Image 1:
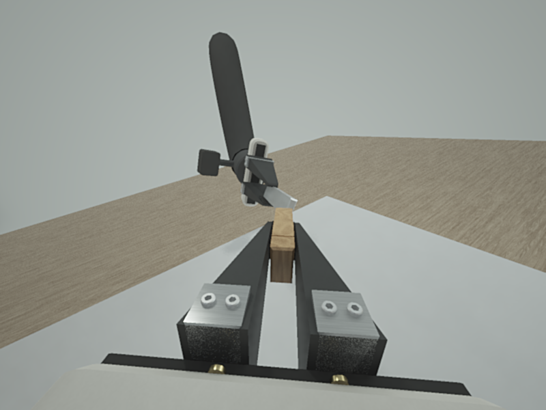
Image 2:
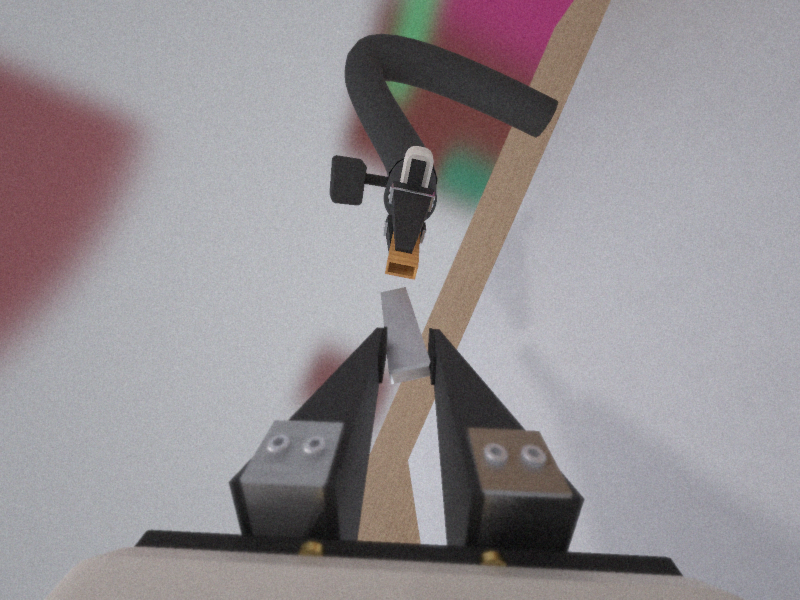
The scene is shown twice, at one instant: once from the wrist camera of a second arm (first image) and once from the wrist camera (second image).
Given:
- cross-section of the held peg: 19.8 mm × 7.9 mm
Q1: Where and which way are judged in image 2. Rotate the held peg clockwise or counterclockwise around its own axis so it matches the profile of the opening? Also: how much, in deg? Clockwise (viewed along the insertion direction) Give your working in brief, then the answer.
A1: Across its tip, its midline runs from (382, 296) to (405, 291)
Matched to the opening, that would run from (382, 292) to (405, 295)
So it's rolled about 21° counterclockwise
Final answer: 21° clockwise

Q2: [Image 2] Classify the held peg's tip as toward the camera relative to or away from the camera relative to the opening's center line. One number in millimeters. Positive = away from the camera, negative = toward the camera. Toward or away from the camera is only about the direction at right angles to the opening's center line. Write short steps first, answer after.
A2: Image 2: tip at (394, 293), opening at (401, 270)
Image 1: tip at (290, 208), opening at (283, 221)
Let g be the gap along the axis, d the offset away from image 2's camera, and s the offset to the right in image 2
s ≈ -3.1 mm
In image 2 it looks 18.8 mm out along the axis: 0.55 g + 0.84 d + 0.01 s = 18.8
In image 1 it looks 6.5 mm across the axis (right is positive): 1.0 d - 0.06 s = 6.5
Solving: g = 24.6 mm, d = 6.3 mm
Final answer: 6.3

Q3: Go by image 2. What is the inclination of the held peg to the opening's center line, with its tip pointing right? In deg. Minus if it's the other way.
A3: -8

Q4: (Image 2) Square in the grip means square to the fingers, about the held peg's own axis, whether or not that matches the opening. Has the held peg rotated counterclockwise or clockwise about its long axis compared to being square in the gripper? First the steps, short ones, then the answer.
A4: Across its tip, its midline runs from (382, 296) to (405, 291)
Square in the fingers, that would run from (382, 293) to (405, 293)
So it's rolled about 12° counterclockwise
Final answer: counterclockwise

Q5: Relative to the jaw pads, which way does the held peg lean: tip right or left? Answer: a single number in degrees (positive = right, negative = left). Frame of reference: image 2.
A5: -8

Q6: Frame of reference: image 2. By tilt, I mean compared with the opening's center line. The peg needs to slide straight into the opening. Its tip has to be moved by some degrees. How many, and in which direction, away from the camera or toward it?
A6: 17 degrees, toward the camera.

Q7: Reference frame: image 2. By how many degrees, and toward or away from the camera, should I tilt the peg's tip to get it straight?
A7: 17 degrees, toward the camera.

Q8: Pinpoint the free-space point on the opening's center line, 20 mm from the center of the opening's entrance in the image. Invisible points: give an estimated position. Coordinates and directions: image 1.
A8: (283, 212)

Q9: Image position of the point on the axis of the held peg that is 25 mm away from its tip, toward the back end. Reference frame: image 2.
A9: (396, 306)

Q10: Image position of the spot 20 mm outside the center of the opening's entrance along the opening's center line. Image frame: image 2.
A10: (399, 284)

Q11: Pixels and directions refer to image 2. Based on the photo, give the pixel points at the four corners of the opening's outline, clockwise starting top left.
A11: (389, 262), (415, 267), (412, 277), (387, 272)

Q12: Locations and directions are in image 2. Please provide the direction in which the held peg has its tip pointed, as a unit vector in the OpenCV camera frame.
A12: [-0.10, -0.39, 0.92]

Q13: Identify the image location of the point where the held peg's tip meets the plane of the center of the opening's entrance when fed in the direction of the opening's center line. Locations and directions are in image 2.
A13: (396, 275)

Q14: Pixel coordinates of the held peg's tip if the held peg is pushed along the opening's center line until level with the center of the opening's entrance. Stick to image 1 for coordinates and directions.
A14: (291, 219)

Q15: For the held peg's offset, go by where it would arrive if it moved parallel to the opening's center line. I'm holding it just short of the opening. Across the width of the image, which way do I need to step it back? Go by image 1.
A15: To the left.

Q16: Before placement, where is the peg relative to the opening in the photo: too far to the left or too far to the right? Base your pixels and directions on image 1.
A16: It's too far to the right.
